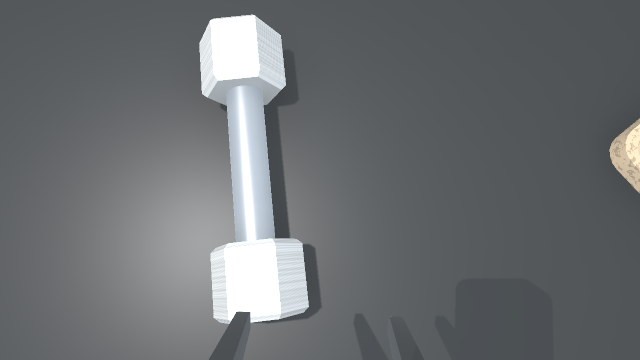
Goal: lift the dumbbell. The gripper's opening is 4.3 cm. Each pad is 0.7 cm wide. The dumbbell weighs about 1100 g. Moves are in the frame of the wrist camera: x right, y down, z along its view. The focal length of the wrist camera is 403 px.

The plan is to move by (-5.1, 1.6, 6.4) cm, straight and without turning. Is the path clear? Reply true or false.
true

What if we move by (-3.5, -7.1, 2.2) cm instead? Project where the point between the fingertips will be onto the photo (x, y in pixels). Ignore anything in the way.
(223, 107)

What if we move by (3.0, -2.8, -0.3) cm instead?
(418, 232)

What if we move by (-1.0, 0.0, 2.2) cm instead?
(291, 299)

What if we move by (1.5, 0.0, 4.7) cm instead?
(354, 282)

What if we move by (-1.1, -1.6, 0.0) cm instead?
(284, 269)

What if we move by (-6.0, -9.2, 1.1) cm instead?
(142, 39)

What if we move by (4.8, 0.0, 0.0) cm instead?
(472, 321)
